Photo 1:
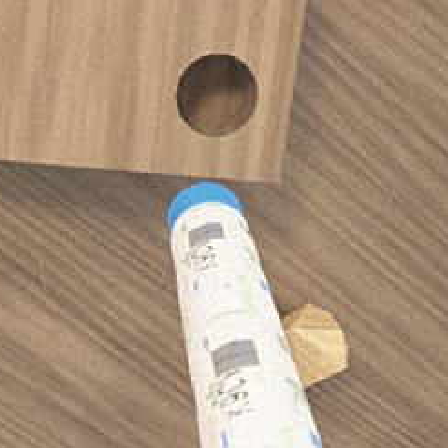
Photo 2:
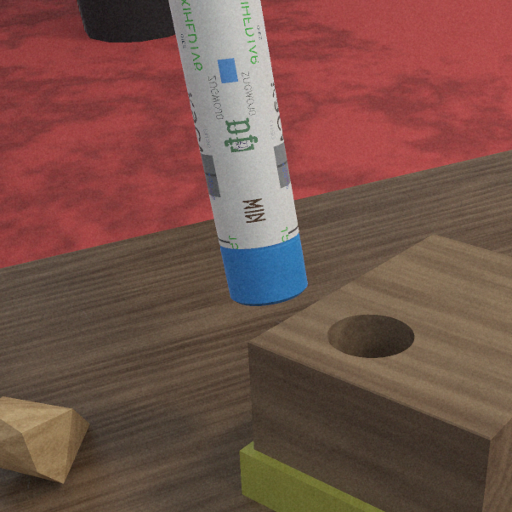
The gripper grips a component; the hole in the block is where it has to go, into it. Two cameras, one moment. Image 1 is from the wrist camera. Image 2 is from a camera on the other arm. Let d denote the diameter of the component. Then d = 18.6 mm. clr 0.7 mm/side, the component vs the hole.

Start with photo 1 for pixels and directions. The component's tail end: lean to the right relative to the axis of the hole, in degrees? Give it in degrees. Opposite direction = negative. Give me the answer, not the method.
-1
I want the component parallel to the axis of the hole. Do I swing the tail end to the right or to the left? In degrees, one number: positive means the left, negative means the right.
-1
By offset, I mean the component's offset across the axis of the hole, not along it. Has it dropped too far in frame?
Yes
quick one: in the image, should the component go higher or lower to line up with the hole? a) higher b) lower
a
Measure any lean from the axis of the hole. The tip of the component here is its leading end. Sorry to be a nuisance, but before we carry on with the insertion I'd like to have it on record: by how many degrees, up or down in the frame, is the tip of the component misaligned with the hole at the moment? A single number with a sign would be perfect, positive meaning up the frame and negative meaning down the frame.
+11°
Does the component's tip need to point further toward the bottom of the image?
Yes
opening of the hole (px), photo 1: (216, 95)
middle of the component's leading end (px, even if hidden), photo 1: (204, 216)
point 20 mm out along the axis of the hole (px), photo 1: (228, 102)
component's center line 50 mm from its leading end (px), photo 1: (226, 308)
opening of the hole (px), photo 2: (370, 335)
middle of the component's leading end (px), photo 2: (269, 293)
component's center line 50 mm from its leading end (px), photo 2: (229, 78)
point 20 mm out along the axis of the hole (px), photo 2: (372, 254)
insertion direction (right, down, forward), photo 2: [-0.06, 0.87, 0.49]
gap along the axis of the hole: 0.002 m
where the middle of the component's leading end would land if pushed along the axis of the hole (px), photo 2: (270, 299)
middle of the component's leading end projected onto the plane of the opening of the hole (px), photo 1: (203, 215)
